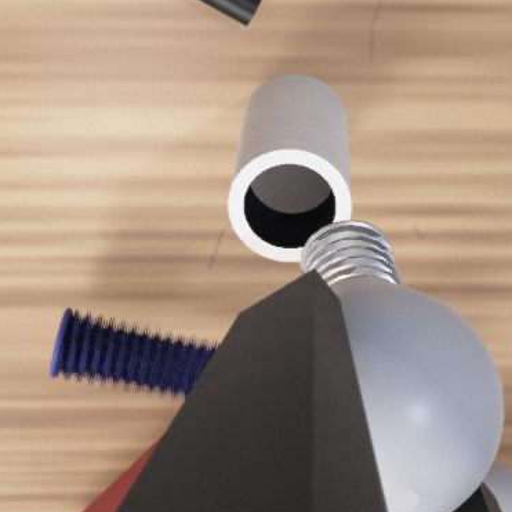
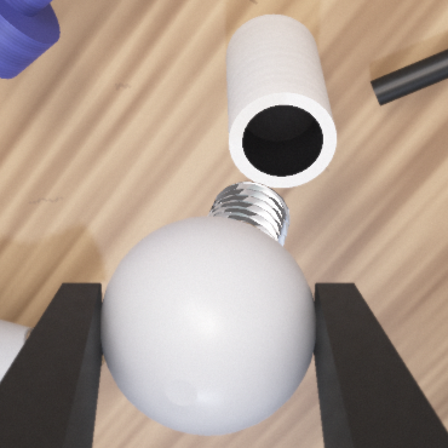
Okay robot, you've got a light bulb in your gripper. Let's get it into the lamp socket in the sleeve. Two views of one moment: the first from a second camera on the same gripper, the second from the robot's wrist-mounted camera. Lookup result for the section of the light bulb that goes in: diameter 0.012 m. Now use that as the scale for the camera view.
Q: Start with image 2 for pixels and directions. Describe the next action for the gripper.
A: Swing the light bulb's rear end 13.2° right and 2.4° away from the camera, pivoting on its leading end. Shift the light bulb 5.7 mm right and 4.9 mm towards the camera. Then guide it straight in.
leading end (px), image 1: (346, 255)
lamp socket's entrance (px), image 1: (289, 206)
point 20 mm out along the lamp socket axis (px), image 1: (285, 273)
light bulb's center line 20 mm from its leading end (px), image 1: (369, 361)
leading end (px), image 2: (251, 214)
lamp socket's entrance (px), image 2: (282, 141)
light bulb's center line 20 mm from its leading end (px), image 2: (221, 290)
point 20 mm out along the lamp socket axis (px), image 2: (291, 208)
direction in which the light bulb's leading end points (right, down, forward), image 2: [0.23, -0.46, 0.86]
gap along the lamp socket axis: 12.8 mm
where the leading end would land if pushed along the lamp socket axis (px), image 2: (248, 172)
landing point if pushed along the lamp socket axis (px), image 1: (344, 214)

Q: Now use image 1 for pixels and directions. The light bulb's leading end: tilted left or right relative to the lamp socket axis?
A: left

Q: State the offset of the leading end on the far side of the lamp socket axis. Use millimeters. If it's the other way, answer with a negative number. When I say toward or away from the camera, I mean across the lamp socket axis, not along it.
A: 1.0

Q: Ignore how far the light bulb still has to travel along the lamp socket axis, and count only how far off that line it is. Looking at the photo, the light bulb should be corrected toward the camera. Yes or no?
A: Yes
